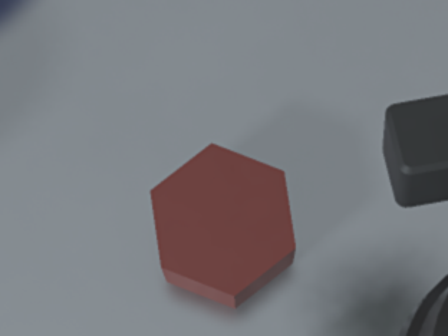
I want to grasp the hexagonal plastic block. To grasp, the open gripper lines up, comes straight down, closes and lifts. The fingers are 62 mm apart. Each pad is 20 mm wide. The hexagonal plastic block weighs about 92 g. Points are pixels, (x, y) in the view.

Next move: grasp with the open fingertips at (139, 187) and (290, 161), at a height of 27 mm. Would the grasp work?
Yes.
